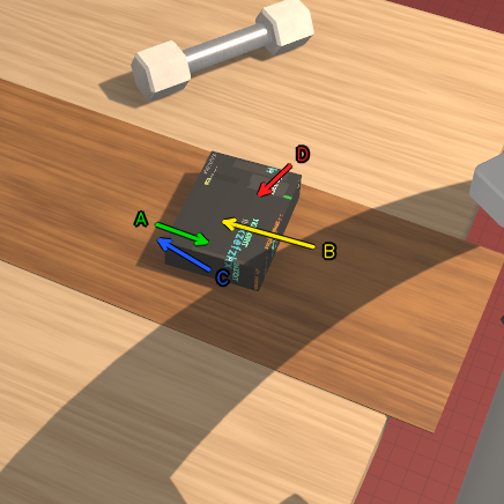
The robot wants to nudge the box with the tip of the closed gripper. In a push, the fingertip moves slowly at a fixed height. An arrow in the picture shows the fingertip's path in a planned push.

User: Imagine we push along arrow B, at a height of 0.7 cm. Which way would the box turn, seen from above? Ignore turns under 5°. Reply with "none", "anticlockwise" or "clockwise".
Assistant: none
